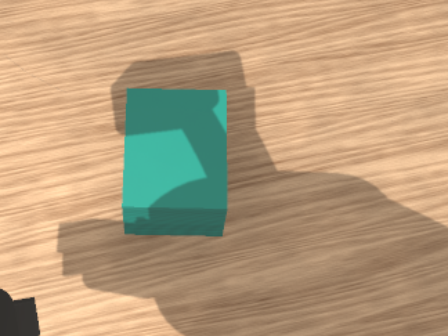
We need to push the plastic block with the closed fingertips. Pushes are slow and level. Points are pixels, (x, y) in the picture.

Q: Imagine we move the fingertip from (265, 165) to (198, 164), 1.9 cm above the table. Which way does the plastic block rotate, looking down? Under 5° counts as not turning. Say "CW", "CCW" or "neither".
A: neither
